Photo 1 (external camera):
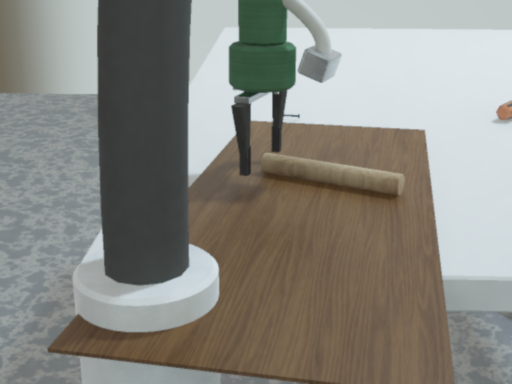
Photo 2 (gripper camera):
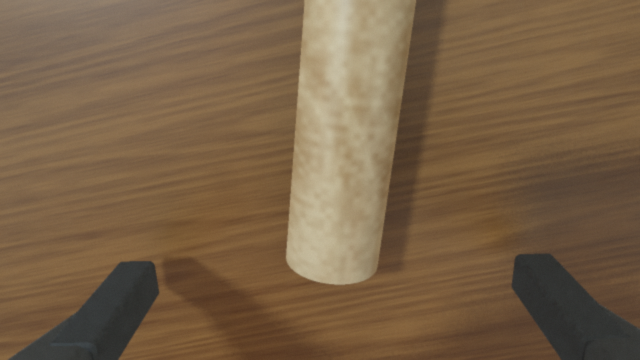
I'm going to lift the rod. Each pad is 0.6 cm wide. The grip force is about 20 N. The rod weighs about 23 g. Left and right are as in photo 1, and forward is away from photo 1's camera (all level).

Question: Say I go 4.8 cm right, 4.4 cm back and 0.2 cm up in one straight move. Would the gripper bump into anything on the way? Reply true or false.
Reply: false
